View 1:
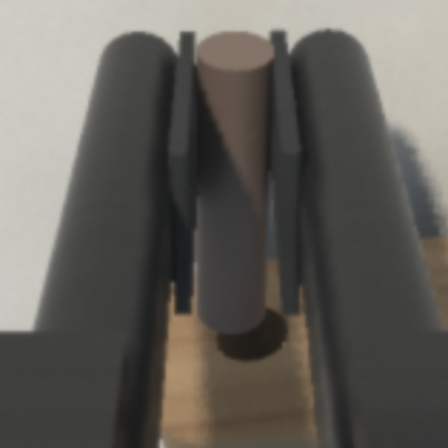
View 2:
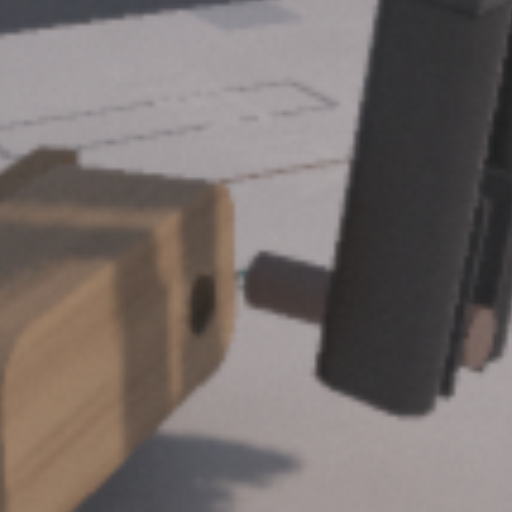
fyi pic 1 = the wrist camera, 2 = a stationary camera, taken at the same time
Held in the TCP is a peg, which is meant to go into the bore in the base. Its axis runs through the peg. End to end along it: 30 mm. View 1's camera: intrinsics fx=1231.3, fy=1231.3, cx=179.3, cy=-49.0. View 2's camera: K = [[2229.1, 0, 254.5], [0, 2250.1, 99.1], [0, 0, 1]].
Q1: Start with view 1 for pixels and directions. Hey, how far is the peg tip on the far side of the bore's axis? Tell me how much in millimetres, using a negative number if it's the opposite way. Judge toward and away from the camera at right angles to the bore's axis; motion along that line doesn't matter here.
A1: -3.5
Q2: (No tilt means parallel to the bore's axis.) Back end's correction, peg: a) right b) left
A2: b
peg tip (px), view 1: [230, 309]
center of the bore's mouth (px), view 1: [251, 331]
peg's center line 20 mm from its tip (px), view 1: [233, 143]
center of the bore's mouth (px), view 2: [202, 303]
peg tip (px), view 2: [258, 279]
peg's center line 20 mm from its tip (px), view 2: [403, 318]
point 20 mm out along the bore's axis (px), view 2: [357, 325]
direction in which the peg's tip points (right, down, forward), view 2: [-0.84, -0.18, 0.51]
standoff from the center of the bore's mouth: 7.0 mm
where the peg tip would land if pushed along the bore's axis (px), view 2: [205, 272]
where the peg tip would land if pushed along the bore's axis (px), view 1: [242, 358]
